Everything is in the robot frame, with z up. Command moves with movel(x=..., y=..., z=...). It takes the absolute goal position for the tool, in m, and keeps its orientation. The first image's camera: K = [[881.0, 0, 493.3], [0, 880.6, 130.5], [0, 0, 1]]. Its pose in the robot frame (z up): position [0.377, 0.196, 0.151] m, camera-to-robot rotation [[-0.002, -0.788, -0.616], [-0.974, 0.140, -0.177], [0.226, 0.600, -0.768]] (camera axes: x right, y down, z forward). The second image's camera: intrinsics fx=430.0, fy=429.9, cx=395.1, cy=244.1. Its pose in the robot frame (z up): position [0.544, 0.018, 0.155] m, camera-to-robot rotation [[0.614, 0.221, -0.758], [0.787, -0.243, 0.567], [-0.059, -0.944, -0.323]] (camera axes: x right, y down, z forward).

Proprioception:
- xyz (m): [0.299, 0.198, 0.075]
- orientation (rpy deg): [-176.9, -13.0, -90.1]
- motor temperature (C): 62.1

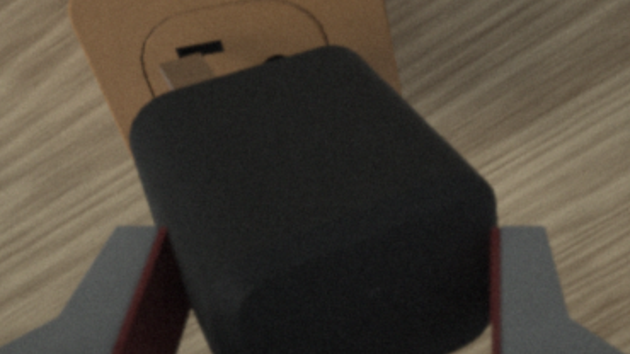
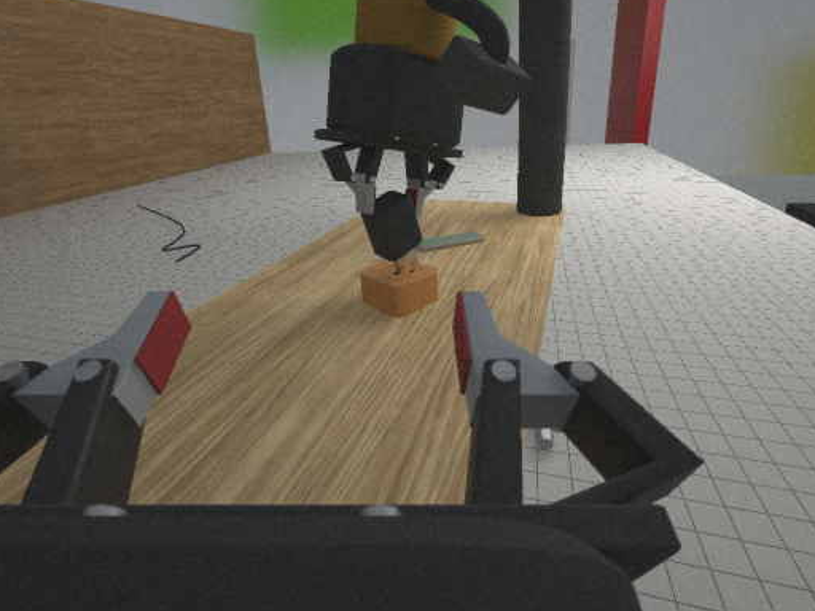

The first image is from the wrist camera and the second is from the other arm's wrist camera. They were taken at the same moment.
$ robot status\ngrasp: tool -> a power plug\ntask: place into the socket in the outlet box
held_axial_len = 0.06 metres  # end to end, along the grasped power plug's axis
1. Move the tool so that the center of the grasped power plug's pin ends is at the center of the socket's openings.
movel(x=0.299, y=0.195, z=0.072)
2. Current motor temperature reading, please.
62.1 C
